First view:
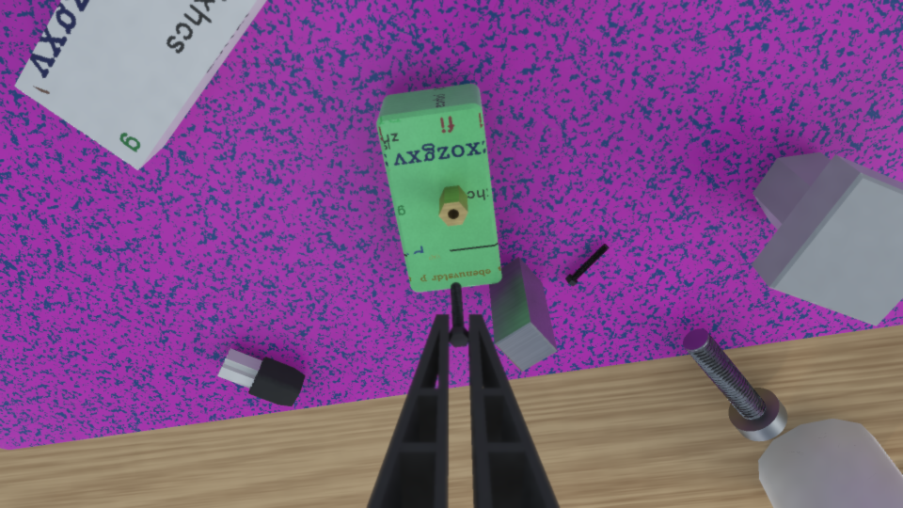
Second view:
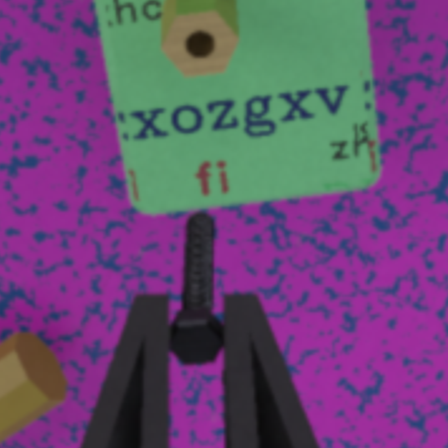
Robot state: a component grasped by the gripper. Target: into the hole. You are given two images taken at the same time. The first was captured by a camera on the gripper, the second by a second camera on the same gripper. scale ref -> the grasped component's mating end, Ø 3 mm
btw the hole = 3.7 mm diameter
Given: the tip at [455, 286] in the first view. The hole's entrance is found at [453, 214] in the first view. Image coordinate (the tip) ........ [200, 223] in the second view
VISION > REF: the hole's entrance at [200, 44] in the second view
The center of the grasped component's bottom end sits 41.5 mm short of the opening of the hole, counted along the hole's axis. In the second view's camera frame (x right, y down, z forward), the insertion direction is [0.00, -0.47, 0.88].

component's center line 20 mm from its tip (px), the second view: [196, 333]
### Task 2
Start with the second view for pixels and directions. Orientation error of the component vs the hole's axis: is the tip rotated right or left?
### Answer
right
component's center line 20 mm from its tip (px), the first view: [458, 335]
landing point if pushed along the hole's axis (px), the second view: [195, 44]
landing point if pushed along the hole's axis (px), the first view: [455, 214]
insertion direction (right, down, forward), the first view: [0.00, -0.52, 0.85]
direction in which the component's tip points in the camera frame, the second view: [0.03, -0.44, 0.90]
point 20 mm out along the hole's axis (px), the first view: [453, 245]
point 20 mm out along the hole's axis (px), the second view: [202, 121]
